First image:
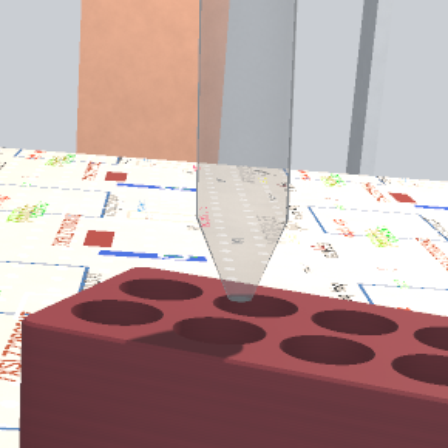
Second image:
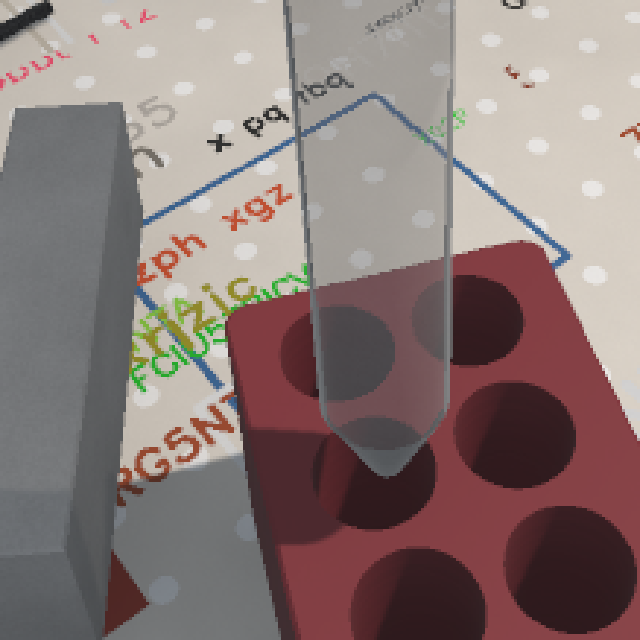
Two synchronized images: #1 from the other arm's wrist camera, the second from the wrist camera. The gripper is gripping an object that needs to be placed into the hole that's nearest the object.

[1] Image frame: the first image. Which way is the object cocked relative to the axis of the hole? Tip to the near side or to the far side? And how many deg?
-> near side, 1 degree

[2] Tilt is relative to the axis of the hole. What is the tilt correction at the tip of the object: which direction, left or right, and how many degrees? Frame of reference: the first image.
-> Left, 3°

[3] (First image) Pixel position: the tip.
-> [239, 299]

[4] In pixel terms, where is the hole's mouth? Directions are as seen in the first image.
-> [219, 330]

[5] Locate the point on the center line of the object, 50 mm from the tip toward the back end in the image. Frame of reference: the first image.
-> [246, 54]

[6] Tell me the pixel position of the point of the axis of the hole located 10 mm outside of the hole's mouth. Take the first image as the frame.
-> [223, 284]

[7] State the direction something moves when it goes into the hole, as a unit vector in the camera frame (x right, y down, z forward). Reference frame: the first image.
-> [-0.09, 0.95, 0.29]

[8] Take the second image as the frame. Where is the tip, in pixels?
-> [387, 463]

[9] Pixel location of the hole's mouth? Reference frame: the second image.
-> [374, 471]

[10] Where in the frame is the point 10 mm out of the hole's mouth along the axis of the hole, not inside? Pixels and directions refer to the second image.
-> [373, 436]

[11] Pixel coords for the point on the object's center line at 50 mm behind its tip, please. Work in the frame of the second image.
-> [378, 235]

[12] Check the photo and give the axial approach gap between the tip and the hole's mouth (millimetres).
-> 7 mm

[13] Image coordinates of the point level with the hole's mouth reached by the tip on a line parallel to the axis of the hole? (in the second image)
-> [387, 488]

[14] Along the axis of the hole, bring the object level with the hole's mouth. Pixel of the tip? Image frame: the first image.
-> [237, 331]

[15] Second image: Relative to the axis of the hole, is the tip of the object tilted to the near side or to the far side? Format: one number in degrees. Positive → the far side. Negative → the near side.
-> -3
